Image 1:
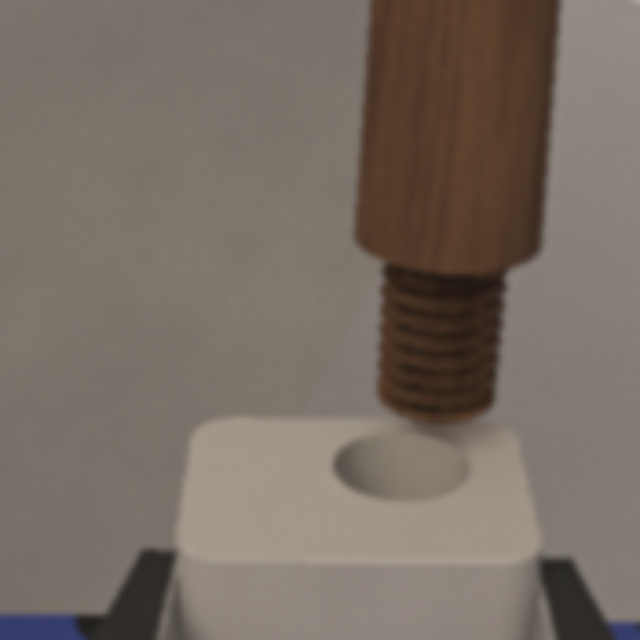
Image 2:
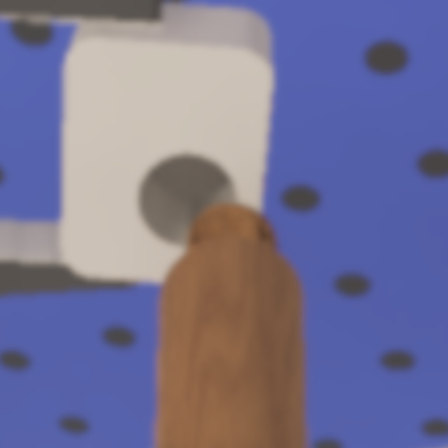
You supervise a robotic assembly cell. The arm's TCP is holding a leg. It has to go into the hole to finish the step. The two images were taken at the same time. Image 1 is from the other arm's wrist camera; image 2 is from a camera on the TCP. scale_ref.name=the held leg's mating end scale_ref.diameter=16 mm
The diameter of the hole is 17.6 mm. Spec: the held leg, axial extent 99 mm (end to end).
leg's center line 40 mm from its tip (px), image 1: [458, 91]
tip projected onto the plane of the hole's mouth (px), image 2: [232, 229]
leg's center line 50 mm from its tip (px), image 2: [231, 394]
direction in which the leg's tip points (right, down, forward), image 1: [-0.03, 0.86, 0.51]
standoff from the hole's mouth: 6 mm
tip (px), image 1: [435, 398]
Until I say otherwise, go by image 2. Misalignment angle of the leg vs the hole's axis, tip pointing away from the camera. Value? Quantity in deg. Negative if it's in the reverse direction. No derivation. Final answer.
-1
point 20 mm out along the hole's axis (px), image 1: [408, 322]
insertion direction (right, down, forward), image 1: [-0.02, 0.86, 0.51]
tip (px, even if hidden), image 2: [231, 242]
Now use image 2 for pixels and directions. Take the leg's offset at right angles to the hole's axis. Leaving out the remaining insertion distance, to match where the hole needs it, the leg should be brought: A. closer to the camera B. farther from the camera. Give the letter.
A
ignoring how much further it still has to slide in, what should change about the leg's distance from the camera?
make it closer
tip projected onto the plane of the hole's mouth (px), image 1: [433, 435]
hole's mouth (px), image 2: [187, 201]
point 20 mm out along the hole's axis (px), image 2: [183, 250]
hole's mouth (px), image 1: [401, 465]
